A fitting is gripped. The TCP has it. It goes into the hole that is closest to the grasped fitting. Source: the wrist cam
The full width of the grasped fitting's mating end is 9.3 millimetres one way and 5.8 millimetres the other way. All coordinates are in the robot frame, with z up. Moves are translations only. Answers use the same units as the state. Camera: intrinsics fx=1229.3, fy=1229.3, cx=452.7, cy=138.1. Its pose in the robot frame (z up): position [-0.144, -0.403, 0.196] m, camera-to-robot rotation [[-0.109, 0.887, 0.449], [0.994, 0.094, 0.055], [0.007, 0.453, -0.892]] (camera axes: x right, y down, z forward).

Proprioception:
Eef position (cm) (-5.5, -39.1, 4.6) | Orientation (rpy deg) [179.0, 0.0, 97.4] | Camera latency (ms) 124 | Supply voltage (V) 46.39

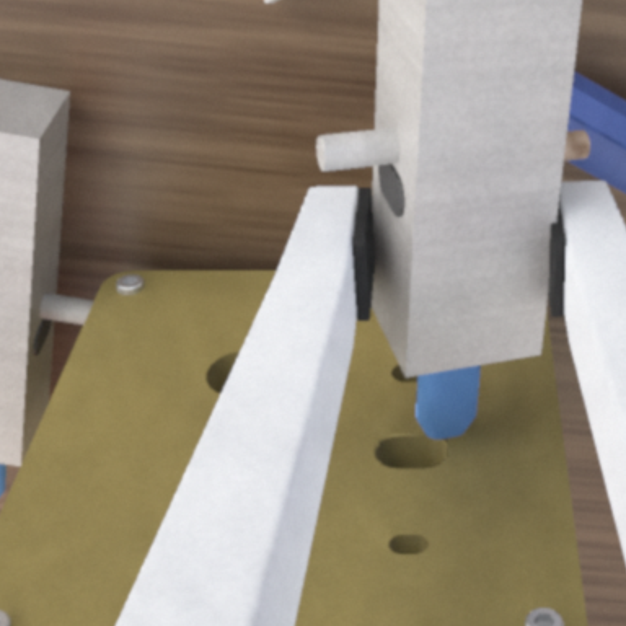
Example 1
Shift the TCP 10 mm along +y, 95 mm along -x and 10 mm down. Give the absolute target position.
(-15.0, -38.1, 3.6)
